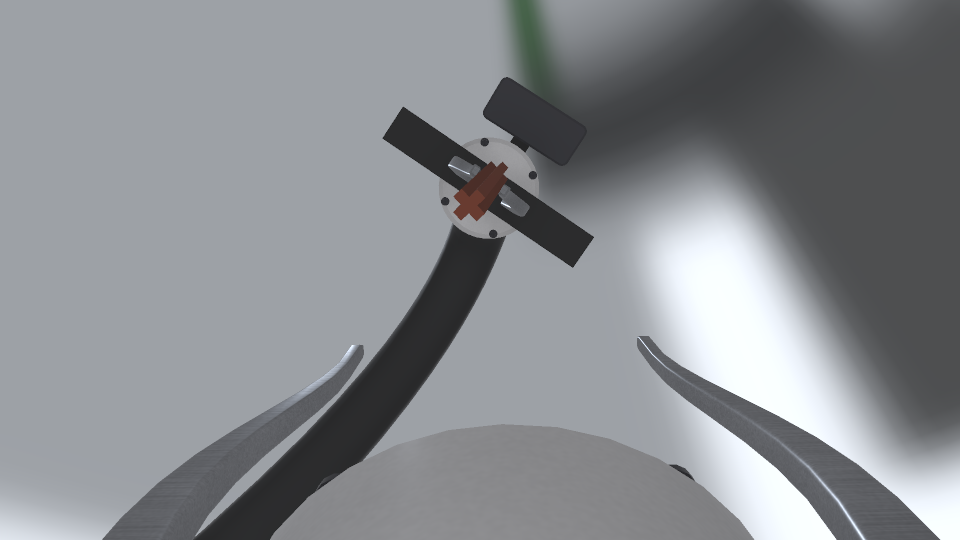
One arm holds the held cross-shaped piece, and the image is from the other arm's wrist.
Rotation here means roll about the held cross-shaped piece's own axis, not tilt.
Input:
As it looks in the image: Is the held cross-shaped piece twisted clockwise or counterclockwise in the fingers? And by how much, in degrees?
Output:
clockwise, 13°
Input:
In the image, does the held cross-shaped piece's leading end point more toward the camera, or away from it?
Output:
toward
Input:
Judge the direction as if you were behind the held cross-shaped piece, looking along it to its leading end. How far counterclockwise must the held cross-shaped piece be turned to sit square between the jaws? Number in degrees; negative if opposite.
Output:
-13
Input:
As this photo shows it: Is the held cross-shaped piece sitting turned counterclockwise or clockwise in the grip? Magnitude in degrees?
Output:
clockwise, 13°
